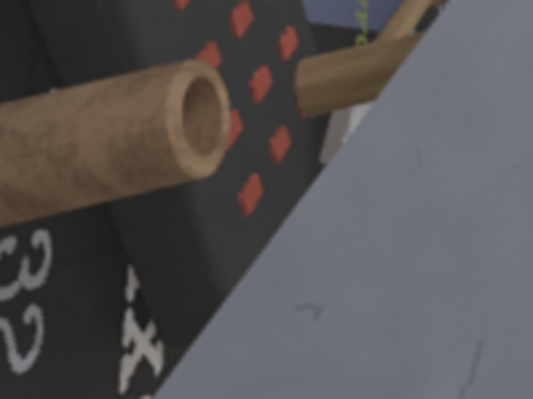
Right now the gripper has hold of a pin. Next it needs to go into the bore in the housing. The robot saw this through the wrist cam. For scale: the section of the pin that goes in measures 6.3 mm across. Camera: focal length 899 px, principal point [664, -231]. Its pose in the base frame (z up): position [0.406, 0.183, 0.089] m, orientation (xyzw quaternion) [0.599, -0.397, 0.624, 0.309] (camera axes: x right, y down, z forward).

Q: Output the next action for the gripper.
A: It's lined up and straight, so slide it straight in.
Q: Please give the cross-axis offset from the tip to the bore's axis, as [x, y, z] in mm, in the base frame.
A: [-0.4, 0.3, 0.1]
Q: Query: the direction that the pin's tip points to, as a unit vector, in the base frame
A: [-0.11, 0.00, -0.99]
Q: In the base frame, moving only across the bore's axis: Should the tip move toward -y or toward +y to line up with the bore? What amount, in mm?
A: +y, 0.3 mm
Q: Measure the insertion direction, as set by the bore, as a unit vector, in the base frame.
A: [-0.12, 0.00, -0.99]
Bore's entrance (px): [203, 115]
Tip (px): [304, 88]
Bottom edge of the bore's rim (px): [206, 156]
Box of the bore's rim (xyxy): [181, 76, 222, 156]
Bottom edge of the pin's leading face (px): [308, 117]
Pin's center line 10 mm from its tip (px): [392, 67]
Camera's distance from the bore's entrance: 11.8 cm
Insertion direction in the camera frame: [-0.97, 0.23, -0.03]
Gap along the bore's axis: 11.3 mm
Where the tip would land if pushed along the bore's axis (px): [204, 112]
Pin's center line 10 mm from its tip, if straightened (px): [392, 67]
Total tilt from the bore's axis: 1 degree
